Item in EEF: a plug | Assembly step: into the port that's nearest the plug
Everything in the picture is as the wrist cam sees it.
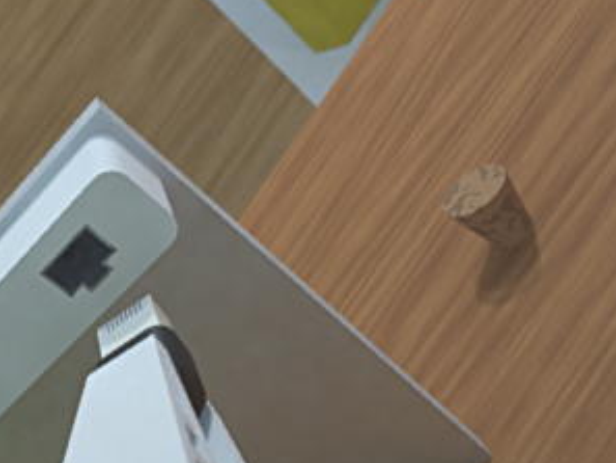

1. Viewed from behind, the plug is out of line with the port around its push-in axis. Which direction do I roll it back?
Counterclockwise
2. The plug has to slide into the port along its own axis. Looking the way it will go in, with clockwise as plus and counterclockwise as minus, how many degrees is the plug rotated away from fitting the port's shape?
+12°
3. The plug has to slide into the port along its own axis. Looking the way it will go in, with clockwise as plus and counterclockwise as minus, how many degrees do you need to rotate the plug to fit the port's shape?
-12°
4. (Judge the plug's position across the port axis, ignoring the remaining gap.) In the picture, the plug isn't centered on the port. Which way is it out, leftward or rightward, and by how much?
Rightward, 8 mm
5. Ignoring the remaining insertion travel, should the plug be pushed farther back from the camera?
No.
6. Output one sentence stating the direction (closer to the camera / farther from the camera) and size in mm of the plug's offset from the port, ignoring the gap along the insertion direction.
The plug is 10 mm farther from the camera.
